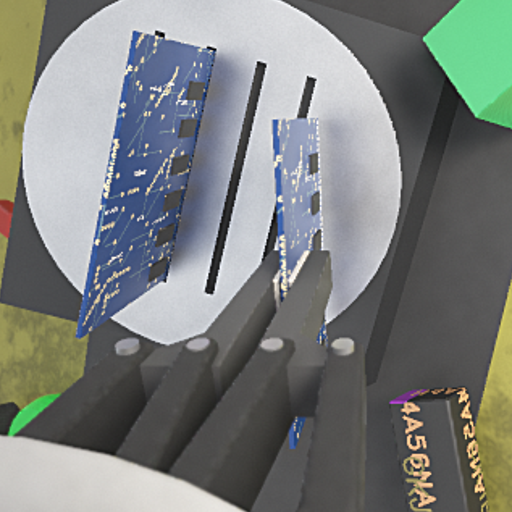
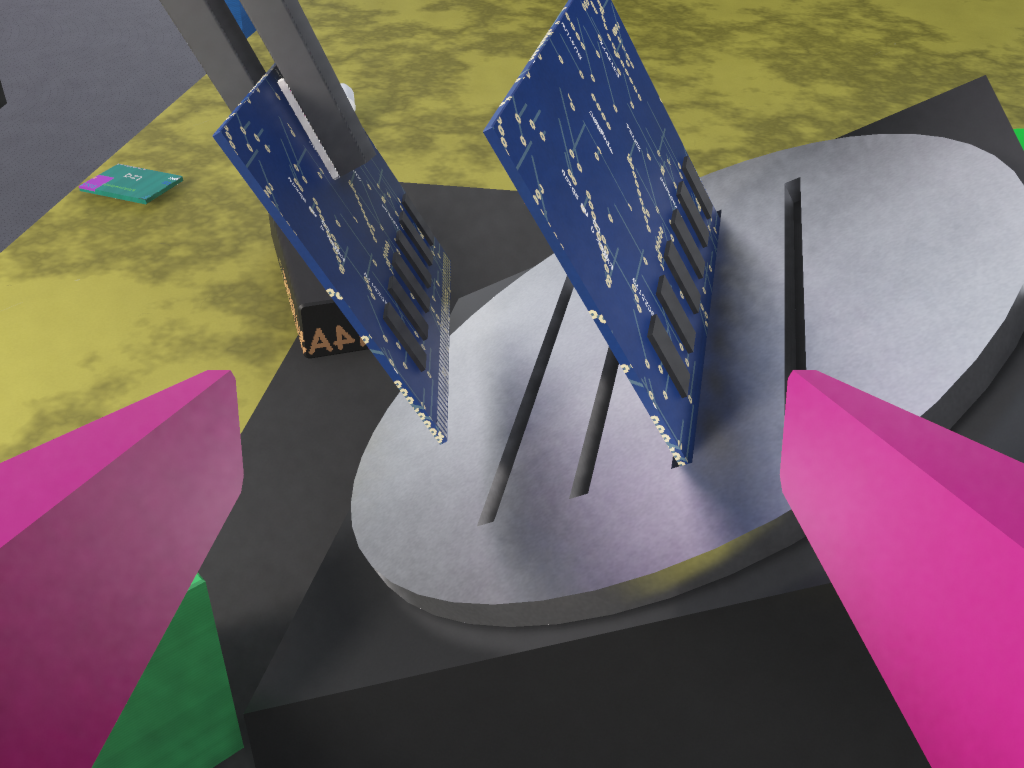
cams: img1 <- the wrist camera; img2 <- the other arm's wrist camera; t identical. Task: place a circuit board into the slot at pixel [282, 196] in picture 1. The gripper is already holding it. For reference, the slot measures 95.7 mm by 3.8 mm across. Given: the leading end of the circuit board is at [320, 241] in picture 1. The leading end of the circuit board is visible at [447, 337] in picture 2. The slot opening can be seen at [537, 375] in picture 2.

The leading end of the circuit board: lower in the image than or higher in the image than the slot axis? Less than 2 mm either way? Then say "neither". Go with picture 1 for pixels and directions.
lower
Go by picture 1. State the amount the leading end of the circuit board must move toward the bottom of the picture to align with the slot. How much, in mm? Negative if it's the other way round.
-16.0
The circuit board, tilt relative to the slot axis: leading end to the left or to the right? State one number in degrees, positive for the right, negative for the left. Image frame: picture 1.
0
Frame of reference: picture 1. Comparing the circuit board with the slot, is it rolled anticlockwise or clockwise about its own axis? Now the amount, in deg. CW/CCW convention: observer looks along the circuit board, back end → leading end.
anticlockwise, 17 degrees
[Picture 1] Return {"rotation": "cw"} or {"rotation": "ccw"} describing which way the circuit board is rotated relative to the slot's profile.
{"rotation": "ccw"}
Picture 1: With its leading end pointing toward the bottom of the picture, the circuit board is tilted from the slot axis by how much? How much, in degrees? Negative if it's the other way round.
1
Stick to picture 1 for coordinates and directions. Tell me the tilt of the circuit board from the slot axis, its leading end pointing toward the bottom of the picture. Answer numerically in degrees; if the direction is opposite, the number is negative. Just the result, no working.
1
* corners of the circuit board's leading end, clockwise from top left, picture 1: [313, 124], [318, 124], [327, 350], [323, 350]
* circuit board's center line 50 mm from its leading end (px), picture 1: [296, 275]
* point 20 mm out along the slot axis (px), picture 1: [270, 204]
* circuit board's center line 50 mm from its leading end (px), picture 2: [319, 153]
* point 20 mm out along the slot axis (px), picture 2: [490, 301]
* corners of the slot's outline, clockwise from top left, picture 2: [567, 273], [580, 268], [494, 520], [477, 525]
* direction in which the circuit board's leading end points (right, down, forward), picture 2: [0.50, 0.75, 0.43]
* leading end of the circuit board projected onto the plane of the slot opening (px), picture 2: [473, 376]
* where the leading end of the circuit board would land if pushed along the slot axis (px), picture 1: [325, 235]
